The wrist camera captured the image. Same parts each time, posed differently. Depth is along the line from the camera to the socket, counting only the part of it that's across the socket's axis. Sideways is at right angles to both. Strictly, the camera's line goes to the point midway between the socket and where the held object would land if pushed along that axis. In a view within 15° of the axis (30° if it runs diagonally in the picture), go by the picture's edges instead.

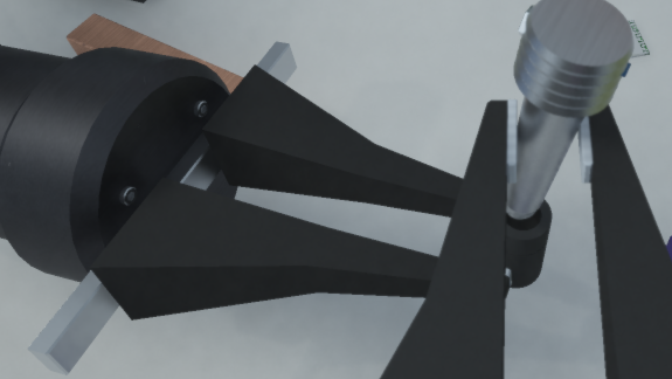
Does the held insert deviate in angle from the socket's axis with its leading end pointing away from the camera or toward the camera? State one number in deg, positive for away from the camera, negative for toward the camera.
+3

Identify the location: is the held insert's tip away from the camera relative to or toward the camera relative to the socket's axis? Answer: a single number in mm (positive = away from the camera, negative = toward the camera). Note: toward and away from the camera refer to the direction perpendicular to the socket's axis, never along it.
-0.6

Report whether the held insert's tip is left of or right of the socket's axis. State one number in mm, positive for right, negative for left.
-1.2

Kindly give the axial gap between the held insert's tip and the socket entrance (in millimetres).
2.8 mm

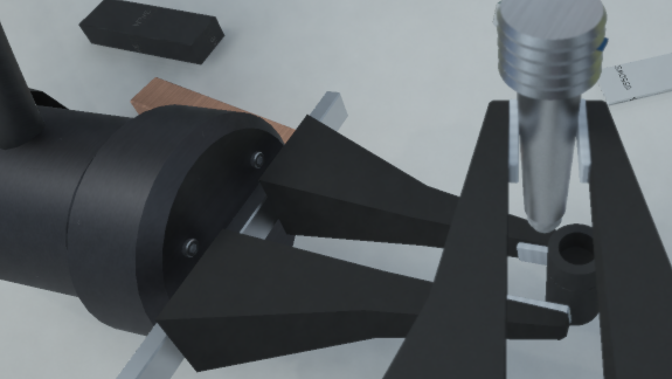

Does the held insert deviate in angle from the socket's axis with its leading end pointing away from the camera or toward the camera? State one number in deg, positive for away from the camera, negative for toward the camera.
0

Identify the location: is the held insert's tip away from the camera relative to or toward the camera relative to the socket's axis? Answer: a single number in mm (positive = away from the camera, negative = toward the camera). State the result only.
+2.1

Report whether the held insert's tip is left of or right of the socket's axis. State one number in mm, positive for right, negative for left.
-8.5

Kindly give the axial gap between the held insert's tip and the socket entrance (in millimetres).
6.3 mm

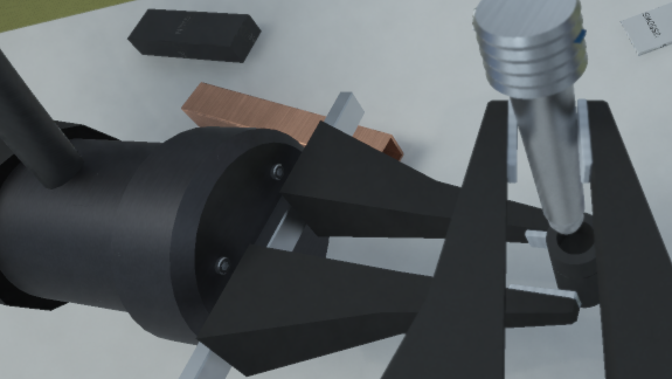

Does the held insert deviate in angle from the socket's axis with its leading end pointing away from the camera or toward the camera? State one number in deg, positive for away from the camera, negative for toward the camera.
-7

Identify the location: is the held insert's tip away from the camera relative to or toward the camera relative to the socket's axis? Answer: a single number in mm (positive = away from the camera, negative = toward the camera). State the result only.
-0.1

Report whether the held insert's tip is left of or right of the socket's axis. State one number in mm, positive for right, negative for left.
-1.4

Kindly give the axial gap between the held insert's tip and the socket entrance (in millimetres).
6.8 mm

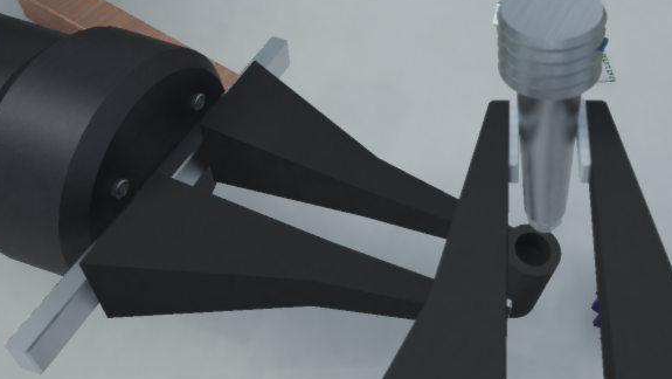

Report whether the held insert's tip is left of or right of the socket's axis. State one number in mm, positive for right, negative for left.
-0.4

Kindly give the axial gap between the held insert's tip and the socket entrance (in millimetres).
12.2 mm

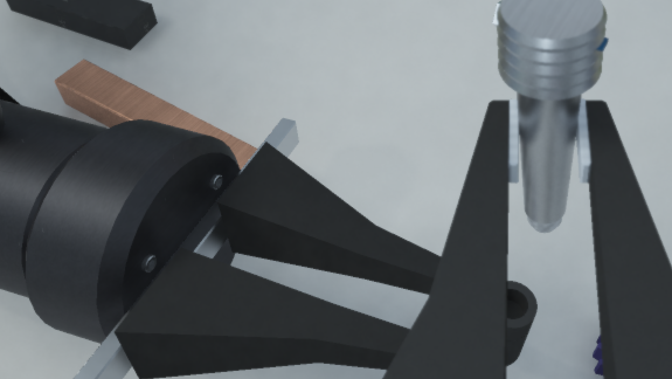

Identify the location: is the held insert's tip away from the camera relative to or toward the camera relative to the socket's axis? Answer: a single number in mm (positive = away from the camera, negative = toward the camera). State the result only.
-2.5

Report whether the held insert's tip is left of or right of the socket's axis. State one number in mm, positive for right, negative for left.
+1.0

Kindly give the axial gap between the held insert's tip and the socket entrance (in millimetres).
41.8 mm

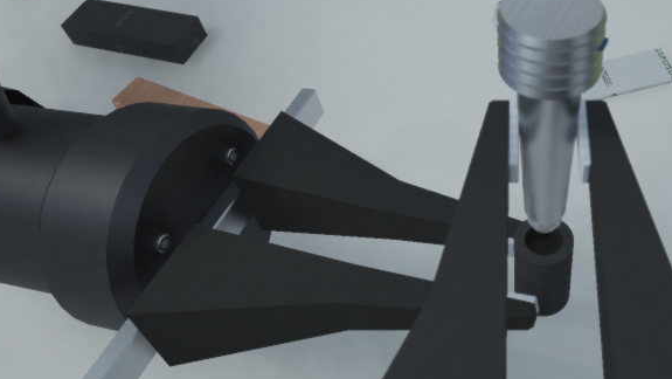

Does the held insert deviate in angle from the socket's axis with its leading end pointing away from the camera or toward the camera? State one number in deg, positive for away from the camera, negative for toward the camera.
0

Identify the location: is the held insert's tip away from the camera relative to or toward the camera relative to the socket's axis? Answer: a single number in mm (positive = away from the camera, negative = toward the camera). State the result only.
0.0

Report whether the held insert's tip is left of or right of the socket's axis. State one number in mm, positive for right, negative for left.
0.0

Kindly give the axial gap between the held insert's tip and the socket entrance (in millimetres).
6.6 mm

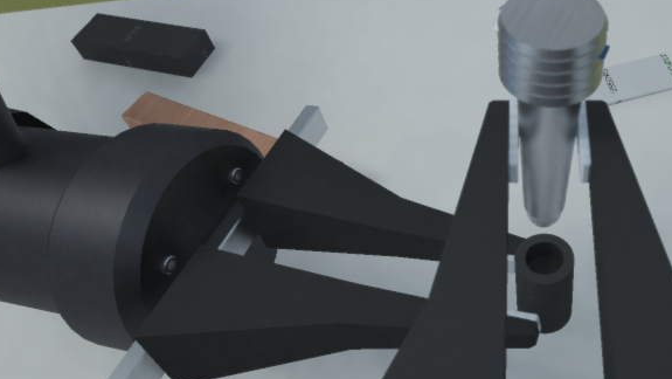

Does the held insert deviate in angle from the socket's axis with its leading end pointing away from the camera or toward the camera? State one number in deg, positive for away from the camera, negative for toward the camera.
+3

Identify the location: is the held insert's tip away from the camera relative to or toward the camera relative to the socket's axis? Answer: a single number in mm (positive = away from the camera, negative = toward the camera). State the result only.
+4.7

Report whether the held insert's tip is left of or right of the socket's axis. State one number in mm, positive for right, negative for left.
-0.2

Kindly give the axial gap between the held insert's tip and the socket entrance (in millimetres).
10.3 mm

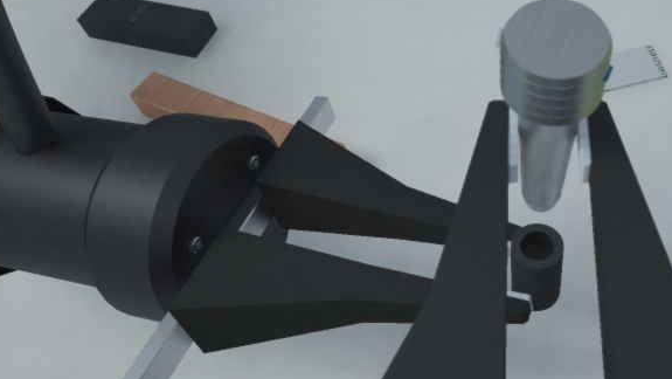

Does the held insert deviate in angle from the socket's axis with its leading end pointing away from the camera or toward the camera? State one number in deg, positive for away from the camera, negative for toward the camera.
+9

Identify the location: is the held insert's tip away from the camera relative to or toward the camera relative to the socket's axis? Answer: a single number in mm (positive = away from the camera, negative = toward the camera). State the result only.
-4.6

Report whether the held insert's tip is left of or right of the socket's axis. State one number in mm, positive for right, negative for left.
+0.3

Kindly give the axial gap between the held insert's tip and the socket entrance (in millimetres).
26.8 mm
